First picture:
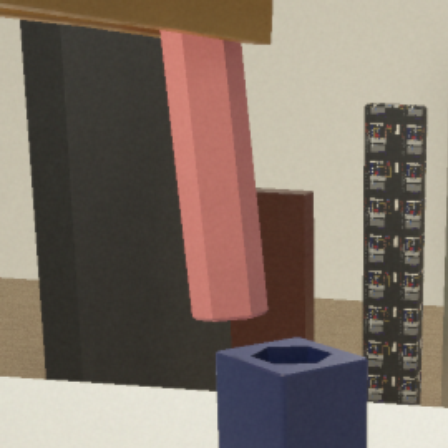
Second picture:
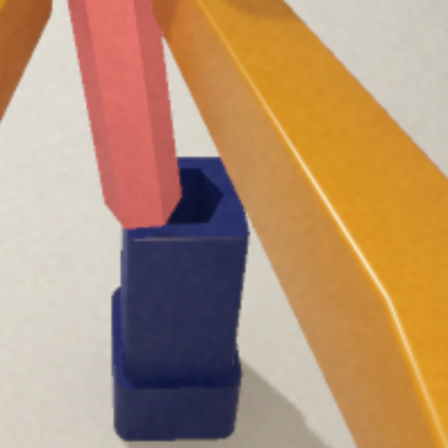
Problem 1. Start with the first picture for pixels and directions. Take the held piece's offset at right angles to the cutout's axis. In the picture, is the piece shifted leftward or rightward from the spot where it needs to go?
It's shifted leftward.
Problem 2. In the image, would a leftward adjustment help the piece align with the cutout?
No
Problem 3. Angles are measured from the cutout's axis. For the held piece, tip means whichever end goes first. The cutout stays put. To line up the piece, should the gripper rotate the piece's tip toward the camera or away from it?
Rotate the tip 6° away from the camera.
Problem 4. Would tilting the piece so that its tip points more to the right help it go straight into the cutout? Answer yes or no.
no
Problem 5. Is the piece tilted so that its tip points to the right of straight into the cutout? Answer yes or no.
yes
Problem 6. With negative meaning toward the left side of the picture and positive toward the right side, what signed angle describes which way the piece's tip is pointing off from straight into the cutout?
+5°
